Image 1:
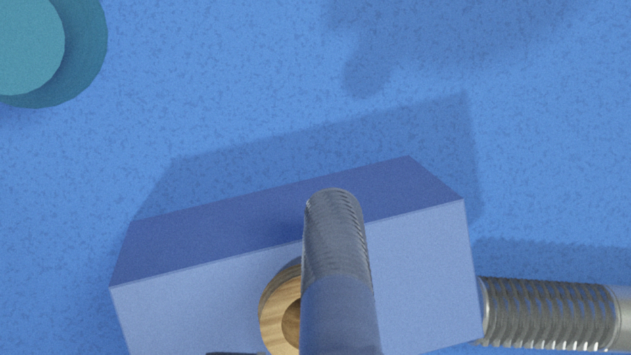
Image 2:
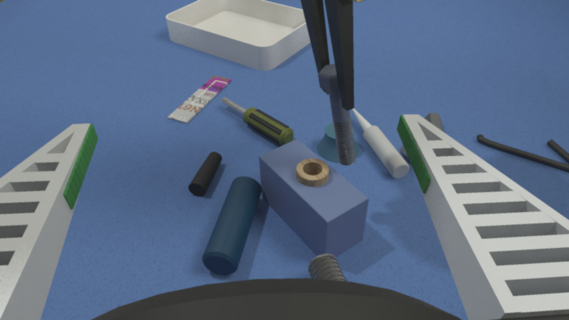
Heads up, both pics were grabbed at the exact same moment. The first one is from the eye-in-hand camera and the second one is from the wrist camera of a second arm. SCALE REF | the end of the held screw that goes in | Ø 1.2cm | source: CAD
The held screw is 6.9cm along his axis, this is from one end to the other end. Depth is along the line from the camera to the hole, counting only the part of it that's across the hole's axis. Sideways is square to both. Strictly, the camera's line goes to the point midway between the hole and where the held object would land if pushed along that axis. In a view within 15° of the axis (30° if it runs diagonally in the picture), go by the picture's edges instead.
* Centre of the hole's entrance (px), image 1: (312, 323)
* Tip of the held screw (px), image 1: (333, 212)
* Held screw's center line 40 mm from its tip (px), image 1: (338, 325)
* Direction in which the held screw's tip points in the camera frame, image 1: [0.00, -0.37, 0.93]
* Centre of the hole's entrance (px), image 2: (312, 168)
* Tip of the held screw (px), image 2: (347, 160)
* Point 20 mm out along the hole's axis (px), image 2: (313, 146)
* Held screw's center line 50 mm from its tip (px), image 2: (338, 97)
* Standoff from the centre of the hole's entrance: 1 mm
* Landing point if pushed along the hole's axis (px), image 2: (347, 162)
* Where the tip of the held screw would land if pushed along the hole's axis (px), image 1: (331, 211)
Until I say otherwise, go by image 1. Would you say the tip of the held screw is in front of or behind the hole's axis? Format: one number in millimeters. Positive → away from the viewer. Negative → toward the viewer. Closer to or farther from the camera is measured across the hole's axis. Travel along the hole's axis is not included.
-22
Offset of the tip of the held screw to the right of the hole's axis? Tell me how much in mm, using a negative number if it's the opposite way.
13
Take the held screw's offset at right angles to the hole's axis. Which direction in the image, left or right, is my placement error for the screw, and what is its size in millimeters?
Right, 13 mm
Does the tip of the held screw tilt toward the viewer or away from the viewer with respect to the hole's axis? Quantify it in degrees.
Toward, 3°
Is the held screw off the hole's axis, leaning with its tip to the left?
No
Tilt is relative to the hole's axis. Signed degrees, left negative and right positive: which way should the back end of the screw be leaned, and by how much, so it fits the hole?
+11°
